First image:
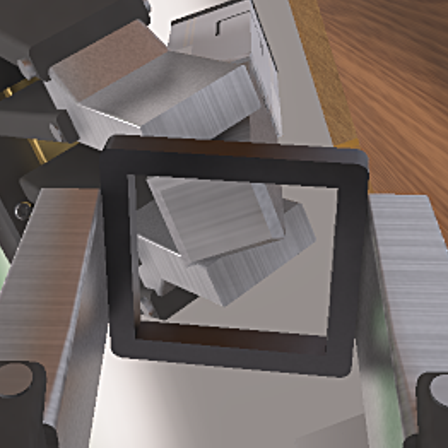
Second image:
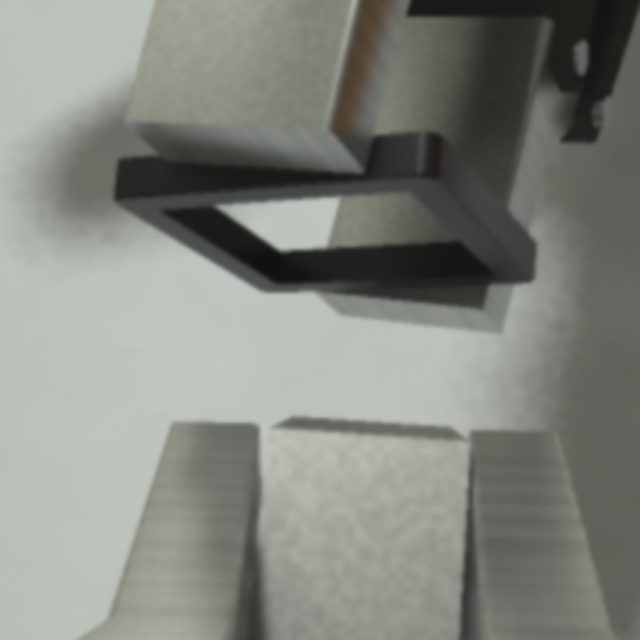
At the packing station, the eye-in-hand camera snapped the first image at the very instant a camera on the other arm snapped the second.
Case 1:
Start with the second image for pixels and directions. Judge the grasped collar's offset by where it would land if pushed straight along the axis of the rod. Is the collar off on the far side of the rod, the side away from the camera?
Yes
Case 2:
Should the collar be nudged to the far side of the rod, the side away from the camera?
No
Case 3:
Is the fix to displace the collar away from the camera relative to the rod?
No
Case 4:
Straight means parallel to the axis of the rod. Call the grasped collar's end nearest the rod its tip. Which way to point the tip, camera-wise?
Toward the camera.
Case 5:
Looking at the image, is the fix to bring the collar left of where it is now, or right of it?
The fix is to bring it right.
